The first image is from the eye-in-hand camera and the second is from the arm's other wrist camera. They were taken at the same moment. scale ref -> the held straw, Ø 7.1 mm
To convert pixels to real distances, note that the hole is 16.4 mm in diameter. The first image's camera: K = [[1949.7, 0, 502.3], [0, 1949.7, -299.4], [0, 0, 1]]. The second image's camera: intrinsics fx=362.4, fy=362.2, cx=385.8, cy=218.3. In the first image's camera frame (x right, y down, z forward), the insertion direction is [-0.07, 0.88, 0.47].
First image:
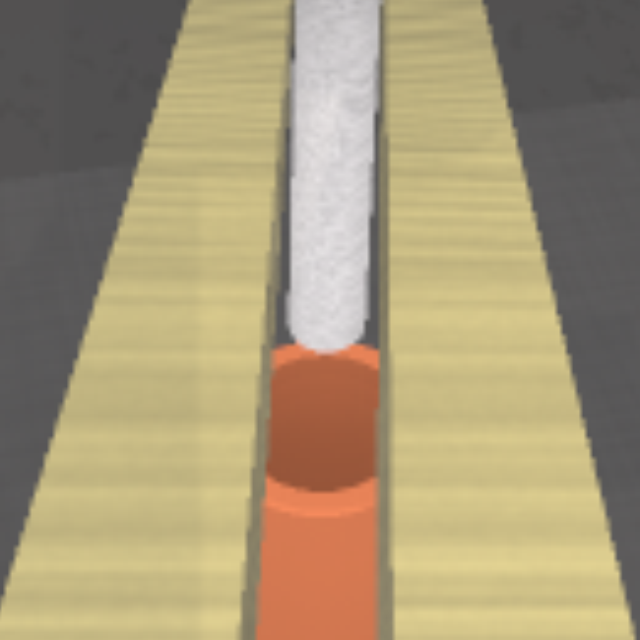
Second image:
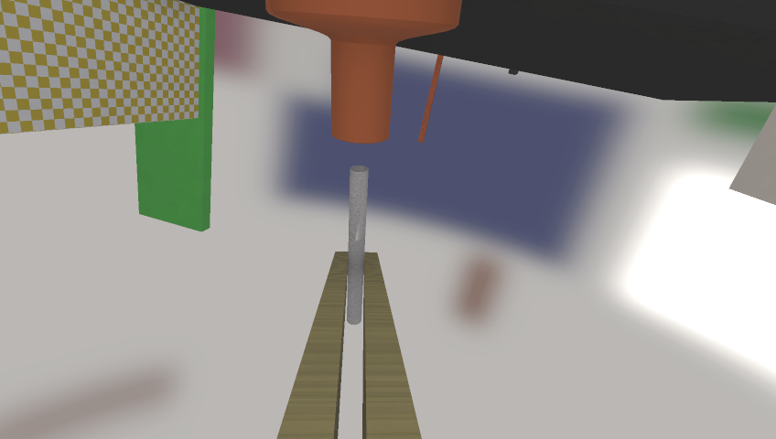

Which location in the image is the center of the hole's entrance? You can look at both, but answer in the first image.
[323, 421]
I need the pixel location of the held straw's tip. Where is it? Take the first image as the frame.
[327, 322]
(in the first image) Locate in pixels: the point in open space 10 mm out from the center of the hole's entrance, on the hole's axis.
[326, 346]
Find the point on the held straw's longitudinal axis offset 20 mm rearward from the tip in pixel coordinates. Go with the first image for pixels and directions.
[332, 158]
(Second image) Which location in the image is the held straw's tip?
[359, 168]
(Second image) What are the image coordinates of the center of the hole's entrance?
[360, 135]
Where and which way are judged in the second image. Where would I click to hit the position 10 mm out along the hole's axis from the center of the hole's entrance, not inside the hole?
[359, 161]
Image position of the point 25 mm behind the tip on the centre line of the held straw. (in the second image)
[357, 225]
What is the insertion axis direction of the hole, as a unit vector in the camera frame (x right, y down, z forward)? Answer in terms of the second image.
[0.07, -0.88, -0.47]
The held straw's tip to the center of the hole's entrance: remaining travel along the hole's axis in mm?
13.0 mm
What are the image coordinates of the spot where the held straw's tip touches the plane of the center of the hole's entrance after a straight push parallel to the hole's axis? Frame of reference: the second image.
[360, 135]
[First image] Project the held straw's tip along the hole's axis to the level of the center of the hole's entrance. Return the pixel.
[323, 421]
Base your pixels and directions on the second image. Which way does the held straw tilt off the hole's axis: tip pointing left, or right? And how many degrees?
0 degrees
